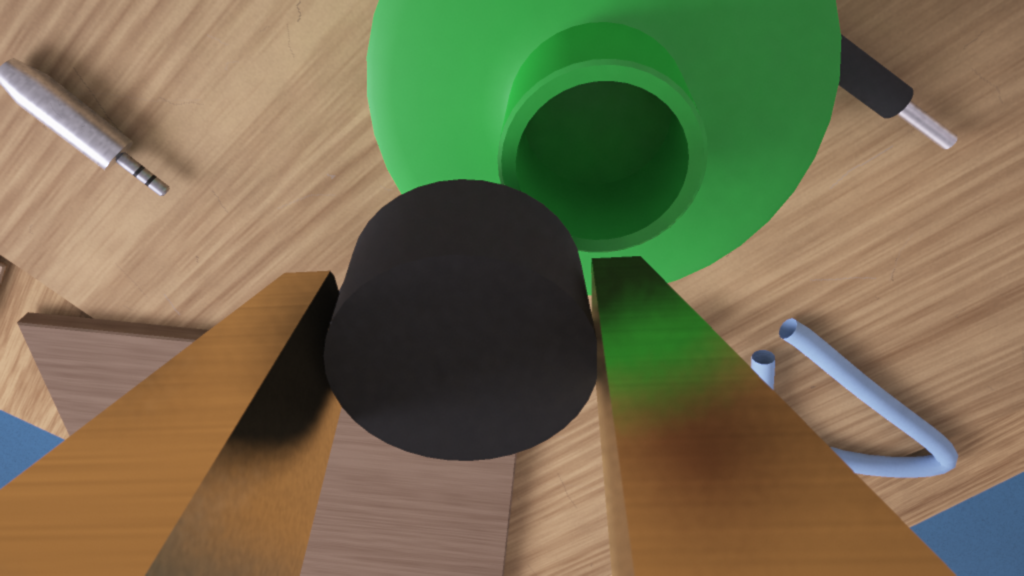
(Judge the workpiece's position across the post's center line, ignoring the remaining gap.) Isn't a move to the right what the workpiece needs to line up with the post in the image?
Yes

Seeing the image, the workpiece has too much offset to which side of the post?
The left

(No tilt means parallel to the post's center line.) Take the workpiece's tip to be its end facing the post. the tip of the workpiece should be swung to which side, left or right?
right

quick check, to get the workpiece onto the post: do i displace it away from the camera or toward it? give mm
toward the camera, 16.6 mm
